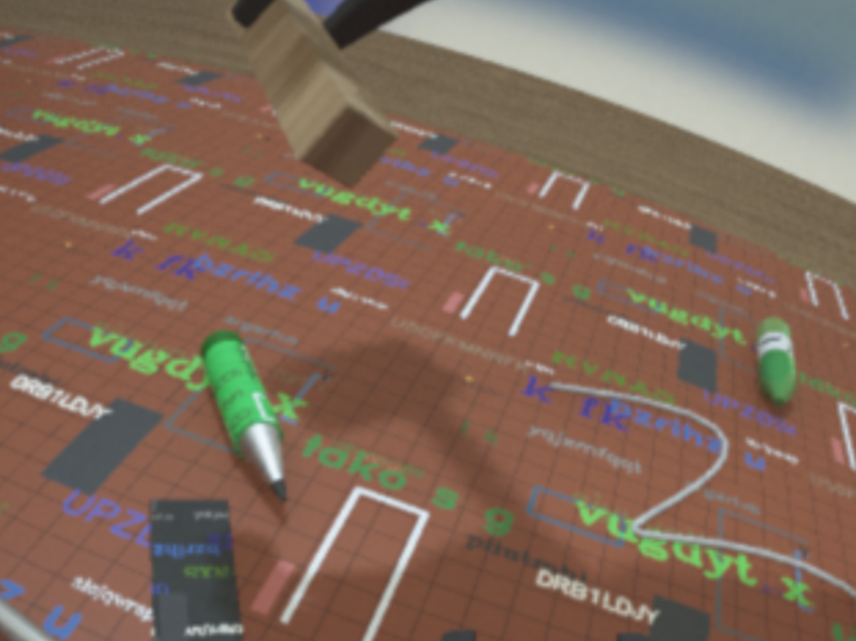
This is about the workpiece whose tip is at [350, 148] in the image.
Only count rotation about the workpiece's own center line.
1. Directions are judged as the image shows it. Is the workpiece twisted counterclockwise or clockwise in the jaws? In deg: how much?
counterclockwise, 5°
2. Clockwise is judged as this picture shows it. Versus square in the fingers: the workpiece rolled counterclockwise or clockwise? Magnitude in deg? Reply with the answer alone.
counterclockwise, 5°
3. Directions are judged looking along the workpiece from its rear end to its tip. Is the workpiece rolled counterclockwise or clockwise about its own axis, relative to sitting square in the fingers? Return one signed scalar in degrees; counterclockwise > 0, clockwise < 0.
-5
